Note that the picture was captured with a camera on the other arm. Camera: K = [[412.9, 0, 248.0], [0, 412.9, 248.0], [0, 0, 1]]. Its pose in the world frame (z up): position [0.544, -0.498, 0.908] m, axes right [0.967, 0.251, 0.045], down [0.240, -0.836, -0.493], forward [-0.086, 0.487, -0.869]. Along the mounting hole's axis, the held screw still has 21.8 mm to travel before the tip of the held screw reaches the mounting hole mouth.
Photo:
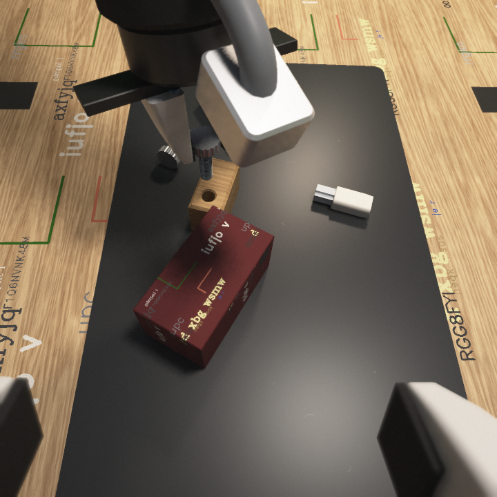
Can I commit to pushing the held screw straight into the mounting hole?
No. Move the held screw 1 mm away from the camera. Then push it straight in.
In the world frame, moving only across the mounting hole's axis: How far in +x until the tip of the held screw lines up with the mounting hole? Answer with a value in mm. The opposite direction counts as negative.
0
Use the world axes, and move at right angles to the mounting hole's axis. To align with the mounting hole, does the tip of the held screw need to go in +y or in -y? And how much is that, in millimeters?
1 mm +y
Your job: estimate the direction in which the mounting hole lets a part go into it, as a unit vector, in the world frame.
[0.00, 0.00, -1.00]
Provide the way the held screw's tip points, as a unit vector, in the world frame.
[0.00, 0.00, -1.00]
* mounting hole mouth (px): (208, 195)
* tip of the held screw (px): (206, 176)
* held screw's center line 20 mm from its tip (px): (205, 154)
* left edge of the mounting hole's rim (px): (201, 195)
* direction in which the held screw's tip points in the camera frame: [-0.05, 0.49, 0.87]
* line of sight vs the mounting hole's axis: 37 degrees
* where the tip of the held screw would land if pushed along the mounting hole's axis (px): (207, 196)
